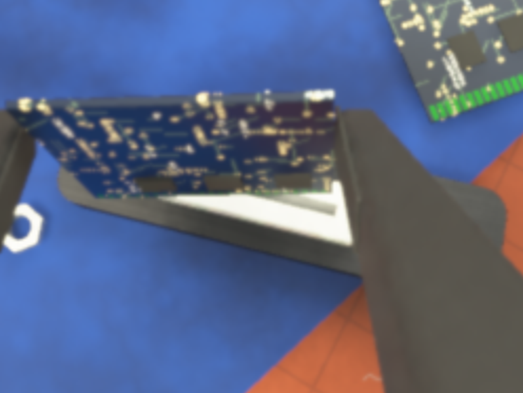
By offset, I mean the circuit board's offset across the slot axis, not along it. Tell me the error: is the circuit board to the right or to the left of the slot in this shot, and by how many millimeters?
To the left, 1.7 millimeters
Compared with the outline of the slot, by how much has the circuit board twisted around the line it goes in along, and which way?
Anticlockwise, 14°.
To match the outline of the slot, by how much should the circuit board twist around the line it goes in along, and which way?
Clockwise, 14°.
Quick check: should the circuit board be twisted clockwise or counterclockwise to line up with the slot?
clockwise
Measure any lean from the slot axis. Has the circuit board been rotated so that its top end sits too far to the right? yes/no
no
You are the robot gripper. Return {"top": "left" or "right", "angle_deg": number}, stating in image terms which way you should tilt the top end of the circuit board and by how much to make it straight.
{"top": "right", "angle_deg": 3}
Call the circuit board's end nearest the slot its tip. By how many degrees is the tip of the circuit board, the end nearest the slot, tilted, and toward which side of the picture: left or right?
3° to the right
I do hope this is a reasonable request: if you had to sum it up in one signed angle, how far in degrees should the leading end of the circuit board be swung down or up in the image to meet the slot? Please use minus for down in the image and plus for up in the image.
+5°
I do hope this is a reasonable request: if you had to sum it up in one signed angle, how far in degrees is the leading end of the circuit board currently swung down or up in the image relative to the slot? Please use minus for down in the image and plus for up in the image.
-5°
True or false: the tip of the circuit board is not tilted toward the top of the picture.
True
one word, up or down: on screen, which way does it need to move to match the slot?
up
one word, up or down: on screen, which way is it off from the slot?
down
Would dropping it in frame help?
No
